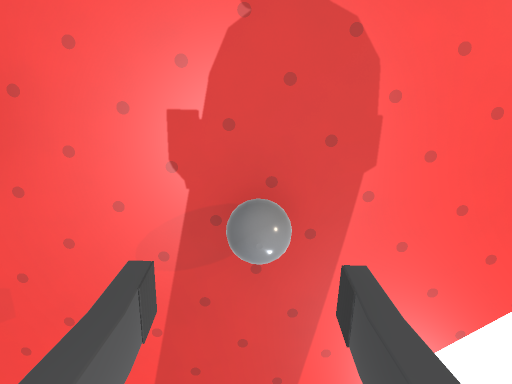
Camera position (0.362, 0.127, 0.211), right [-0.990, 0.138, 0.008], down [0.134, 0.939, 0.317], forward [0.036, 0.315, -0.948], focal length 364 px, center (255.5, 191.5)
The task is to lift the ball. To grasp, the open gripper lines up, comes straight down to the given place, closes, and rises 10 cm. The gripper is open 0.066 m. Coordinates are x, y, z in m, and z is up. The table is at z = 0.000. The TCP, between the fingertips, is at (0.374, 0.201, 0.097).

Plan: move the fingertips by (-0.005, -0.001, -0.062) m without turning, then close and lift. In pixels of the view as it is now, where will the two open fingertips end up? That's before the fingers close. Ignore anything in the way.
(195, 216) and (321, 219)

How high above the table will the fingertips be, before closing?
0.035 m

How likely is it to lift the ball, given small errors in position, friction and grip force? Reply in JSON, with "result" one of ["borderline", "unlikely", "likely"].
{"result": "unlikely"}
